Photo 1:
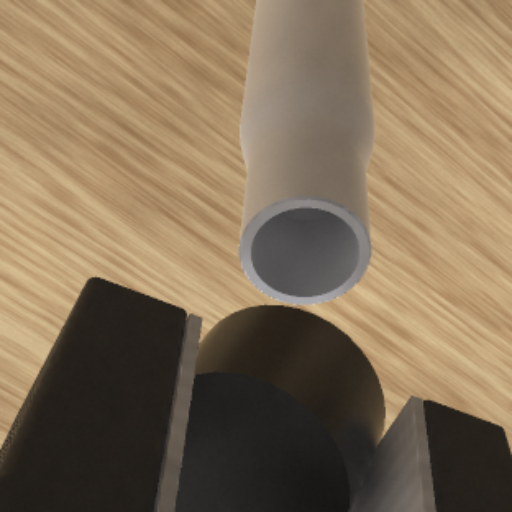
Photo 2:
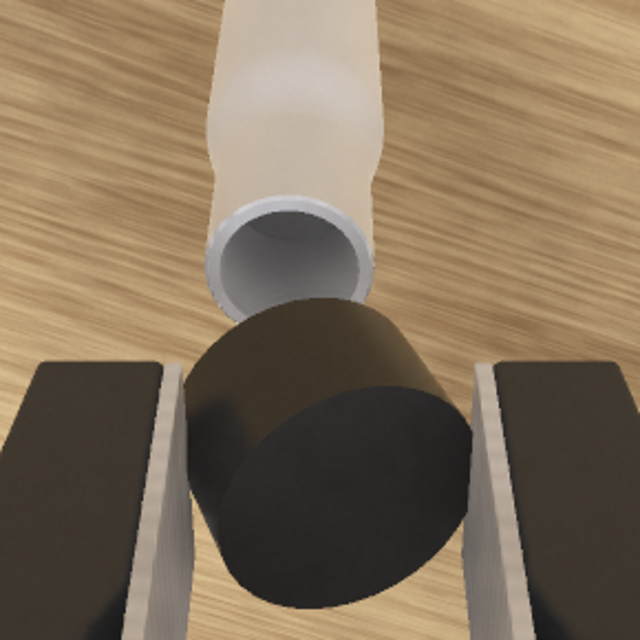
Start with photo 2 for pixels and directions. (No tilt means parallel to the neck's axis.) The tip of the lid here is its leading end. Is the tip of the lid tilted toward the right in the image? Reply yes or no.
no
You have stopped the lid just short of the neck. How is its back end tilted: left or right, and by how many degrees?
Right, 21°
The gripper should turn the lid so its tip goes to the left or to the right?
So the tip goes to the right.
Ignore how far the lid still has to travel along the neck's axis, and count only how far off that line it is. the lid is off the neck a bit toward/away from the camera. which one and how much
toward, 1.4 mm
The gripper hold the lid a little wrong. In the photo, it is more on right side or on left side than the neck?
Right side
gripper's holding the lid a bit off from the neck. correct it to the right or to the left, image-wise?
to the left
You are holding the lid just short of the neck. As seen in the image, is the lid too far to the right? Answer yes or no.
Yes
